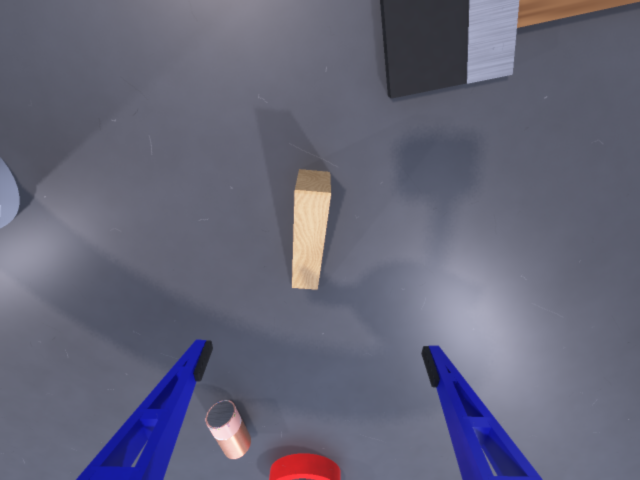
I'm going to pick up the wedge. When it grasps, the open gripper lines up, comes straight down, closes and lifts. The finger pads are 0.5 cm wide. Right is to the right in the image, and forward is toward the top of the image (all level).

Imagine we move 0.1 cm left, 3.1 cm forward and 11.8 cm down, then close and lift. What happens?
It's held firmly, and lifts cleanly.

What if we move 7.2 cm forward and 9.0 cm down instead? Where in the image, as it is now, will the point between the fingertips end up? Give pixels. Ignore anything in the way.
[319, 125]

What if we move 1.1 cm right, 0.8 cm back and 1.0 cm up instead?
[343, 380]

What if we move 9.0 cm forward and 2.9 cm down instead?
[317, 106]

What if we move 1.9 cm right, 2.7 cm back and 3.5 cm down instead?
[353, 331]
